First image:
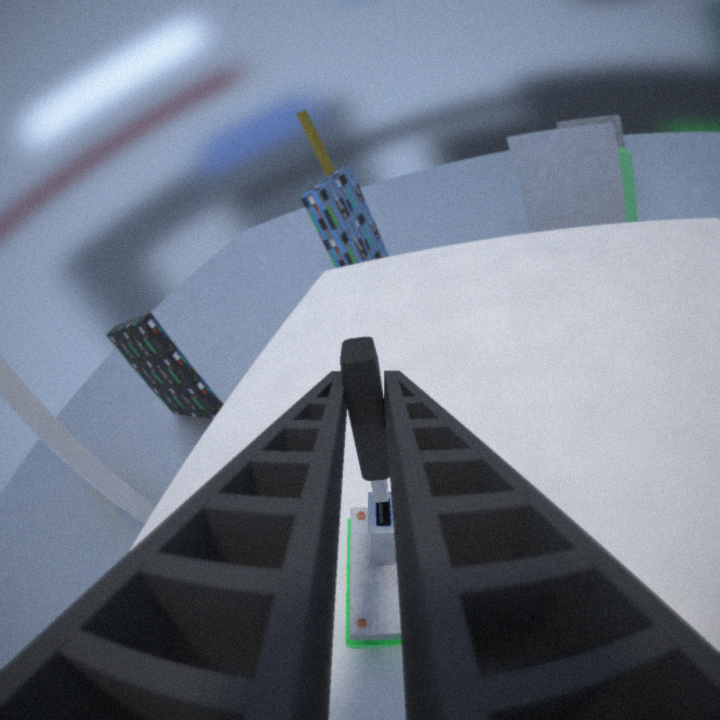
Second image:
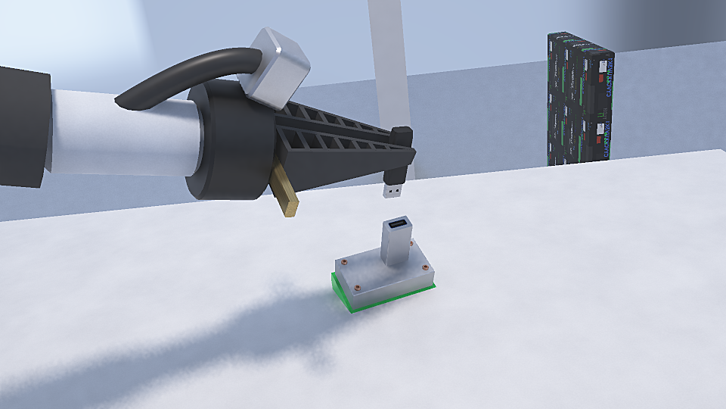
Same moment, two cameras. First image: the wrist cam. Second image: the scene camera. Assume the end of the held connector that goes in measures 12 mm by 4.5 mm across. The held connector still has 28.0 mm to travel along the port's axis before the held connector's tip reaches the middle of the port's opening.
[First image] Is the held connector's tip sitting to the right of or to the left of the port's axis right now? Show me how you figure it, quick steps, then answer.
Tip at [381, 488], port at [383, 511]
Gap along the axis ≈ 28.0 mm
Pushed straight in, it lands at [379, 525]
Its miss has a component of 3.1 px to the left
Scale that way ≈ 2.53 px/mm
Offset = 3.1 / 2.53 = 1.2 mm
Answer: left
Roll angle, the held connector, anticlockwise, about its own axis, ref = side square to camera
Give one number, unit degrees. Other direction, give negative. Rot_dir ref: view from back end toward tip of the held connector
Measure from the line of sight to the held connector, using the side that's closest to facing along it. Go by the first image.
-6
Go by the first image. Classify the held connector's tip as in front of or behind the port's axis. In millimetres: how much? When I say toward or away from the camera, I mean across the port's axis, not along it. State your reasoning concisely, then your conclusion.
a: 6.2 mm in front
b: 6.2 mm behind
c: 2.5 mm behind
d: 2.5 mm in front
The first image: tip at [381, 488], port at [383, 511]
The second image: tip at [391, 196], port at [397, 223]
Let g be the gap along the axis, d the offset away from the first image's camera, and s the offset to the right in the first image
s ≈ -1.2 mm
In the first image it looks 7.8 mm out along the axis: 0.48 g + 0.88 d + 0.01 s = 7.8
In the second image it looks 18.9 mm out along the axis: 0.72 g + 0.28 d - 0.64 s = 18.9
Solving: g = 27.6 mm, d = -6.2 mm
Answer: a
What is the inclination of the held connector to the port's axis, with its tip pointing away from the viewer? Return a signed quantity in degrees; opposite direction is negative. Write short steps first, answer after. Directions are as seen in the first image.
Tip at [381, 488]
50 mm back along its center line: [358, 357]
If it were straight, that would be at [386, 372]
The difference has a component of 16.4 px away from the viewer
At about 2.57 px/mm, that's 16.4 / 2.57 = 6.4 mm
Its back end leans asin(6.4 / 50) = 7° that way, so its tip points toward the viewer
Answer: -7
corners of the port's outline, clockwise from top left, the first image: [376, 498], [388, 498], [390, 525], [377, 525]
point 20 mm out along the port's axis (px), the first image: [384, 485]
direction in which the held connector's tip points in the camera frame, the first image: [0.15, 0.86, 0.49]
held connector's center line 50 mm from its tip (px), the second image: [401, 132]
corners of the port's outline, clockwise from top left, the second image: [388, 223], [404, 219], [407, 223], [391, 228]
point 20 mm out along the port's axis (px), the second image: [399, 203]
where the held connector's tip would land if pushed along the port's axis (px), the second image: [388, 224]
